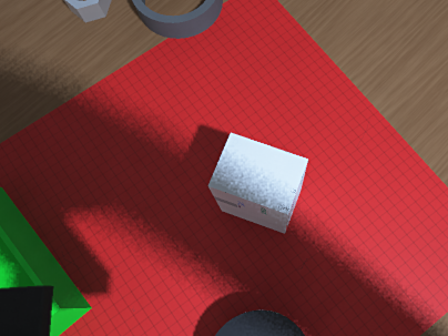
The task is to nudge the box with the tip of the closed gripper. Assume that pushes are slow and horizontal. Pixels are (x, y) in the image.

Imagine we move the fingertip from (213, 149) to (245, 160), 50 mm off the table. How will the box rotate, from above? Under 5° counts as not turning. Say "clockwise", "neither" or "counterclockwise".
clockwise

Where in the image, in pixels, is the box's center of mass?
(260, 187)

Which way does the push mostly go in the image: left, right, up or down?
right
